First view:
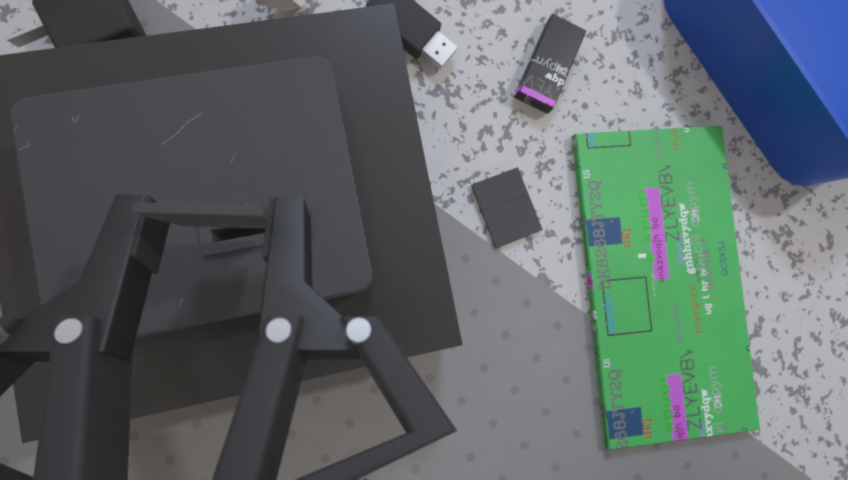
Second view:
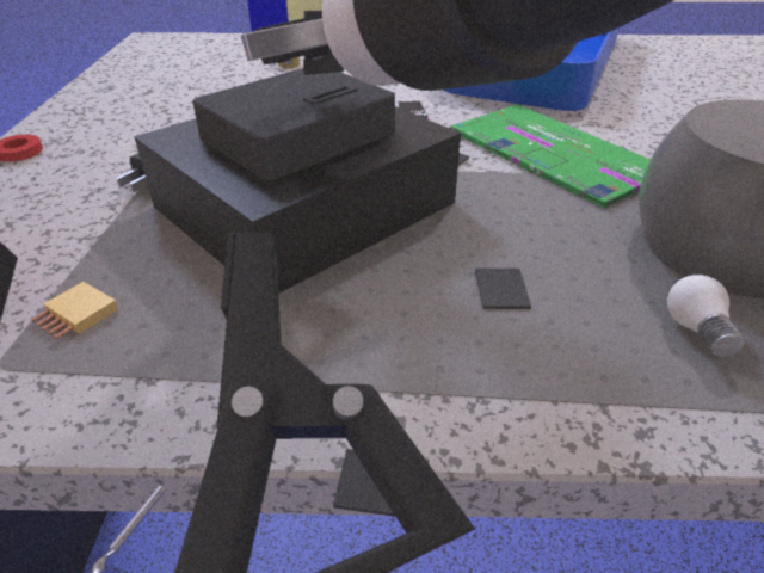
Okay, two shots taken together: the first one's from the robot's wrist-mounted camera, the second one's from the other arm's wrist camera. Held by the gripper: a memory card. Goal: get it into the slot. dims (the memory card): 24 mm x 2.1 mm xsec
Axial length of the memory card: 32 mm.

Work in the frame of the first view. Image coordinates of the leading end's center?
[232, 223]

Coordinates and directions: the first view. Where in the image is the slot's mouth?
[256, 228]

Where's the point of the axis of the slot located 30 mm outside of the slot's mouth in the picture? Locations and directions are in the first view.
[221, 216]

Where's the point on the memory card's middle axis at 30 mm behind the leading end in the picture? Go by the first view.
[201, 210]

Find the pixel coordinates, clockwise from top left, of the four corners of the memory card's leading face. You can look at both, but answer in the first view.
[184, 218], [279, 220], [279, 228], [183, 226]

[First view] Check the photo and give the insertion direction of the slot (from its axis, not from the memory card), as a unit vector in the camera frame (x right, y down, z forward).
[-0.10, 0.07, 0.99]

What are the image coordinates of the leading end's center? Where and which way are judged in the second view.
[324, 73]

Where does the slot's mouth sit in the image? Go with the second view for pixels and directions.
[330, 92]

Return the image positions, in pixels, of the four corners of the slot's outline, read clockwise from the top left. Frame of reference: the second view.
[310, 97], [345, 86], [349, 88], [314, 99]

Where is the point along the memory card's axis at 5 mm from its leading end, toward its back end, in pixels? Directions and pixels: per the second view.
[324, 63]

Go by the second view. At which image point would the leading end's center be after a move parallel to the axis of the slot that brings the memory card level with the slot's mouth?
[325, 93]

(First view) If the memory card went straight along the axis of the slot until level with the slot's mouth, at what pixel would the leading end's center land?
[245, 227]

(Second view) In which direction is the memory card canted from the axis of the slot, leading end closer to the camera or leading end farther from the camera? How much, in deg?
Closer, 1.7°

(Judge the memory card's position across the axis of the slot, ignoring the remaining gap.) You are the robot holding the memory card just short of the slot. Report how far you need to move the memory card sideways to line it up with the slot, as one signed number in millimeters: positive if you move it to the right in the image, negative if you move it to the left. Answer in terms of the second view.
+2.9 mm

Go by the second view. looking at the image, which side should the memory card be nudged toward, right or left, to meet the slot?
right

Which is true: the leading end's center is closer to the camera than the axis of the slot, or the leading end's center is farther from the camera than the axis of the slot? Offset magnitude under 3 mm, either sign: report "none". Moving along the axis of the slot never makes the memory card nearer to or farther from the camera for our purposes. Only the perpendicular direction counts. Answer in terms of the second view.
none

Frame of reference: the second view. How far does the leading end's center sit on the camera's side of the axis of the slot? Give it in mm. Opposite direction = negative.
1.2

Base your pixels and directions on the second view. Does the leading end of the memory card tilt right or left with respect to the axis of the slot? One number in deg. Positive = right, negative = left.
-5.2

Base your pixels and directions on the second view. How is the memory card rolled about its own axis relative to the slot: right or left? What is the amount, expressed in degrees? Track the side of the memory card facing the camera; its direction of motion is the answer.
Left, 11.6°
